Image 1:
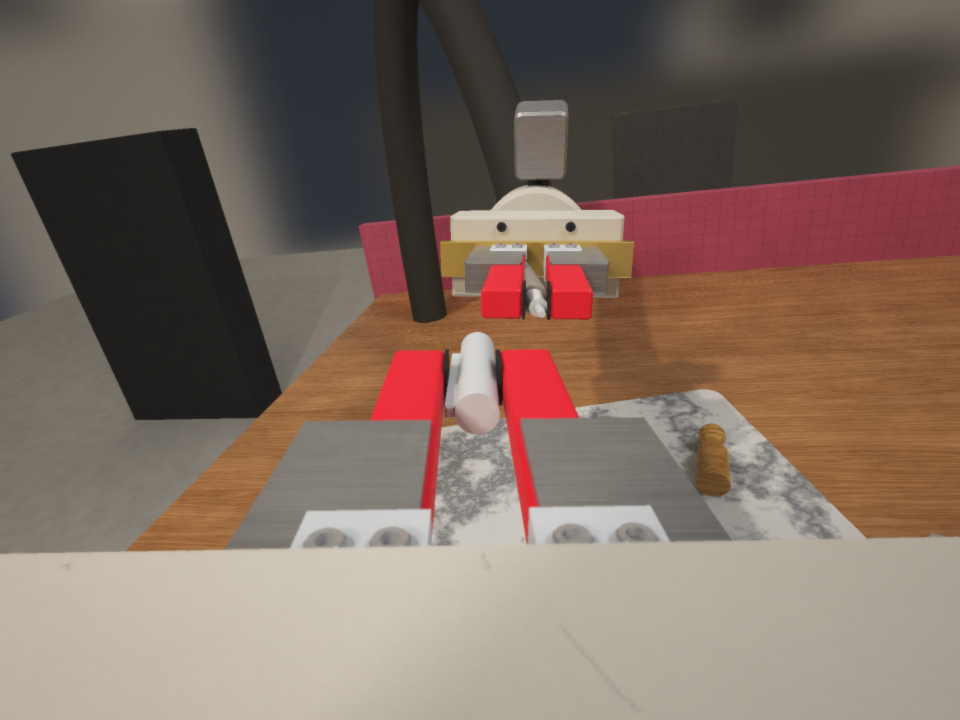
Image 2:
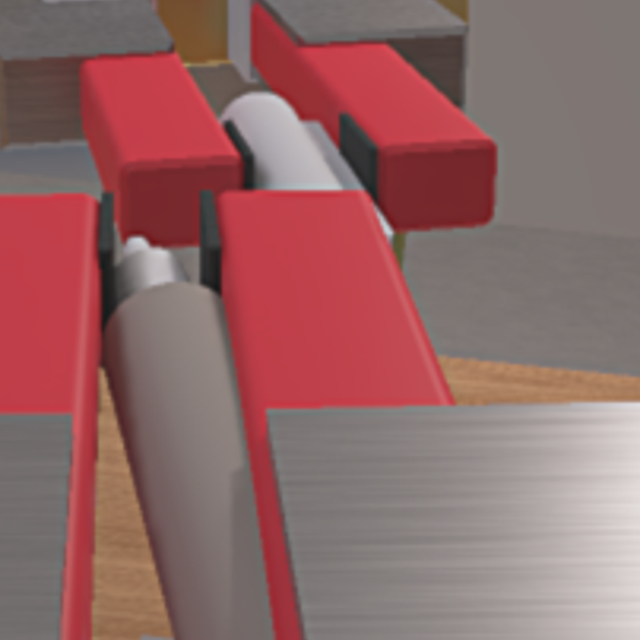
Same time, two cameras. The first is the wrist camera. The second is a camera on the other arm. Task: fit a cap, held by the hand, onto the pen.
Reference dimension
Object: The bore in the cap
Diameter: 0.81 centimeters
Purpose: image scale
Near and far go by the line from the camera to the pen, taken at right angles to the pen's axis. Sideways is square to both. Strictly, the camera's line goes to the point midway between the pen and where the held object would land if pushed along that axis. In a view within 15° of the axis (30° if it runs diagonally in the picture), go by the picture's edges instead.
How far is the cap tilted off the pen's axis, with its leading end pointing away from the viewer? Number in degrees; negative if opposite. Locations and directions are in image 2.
0

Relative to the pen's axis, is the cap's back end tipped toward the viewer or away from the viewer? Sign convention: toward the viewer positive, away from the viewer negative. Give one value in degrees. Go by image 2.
0
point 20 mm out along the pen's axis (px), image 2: (111, 180)
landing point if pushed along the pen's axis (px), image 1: (476, 340)

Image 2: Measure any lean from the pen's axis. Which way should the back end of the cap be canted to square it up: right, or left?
It should be canted left.

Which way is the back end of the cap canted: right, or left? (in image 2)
It's canted right.
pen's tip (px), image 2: (136, 248)
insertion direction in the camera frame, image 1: [-0.03, -0.34, 0.94]
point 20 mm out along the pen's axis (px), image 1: (551, 332)
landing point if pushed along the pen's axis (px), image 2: (363, 320)
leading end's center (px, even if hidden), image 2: (345, 291)

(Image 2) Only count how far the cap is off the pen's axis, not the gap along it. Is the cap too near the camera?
No

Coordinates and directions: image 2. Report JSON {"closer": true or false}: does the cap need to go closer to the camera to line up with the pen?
{"closer": true}
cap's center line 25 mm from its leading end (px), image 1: (477, 374)
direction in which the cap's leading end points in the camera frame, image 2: [0.13, 0.38, -0.92]
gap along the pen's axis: 7 mm
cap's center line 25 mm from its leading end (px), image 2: (296, 203)
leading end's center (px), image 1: (477, 347)
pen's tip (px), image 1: (542, 314)

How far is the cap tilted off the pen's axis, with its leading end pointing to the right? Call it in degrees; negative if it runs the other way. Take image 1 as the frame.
1
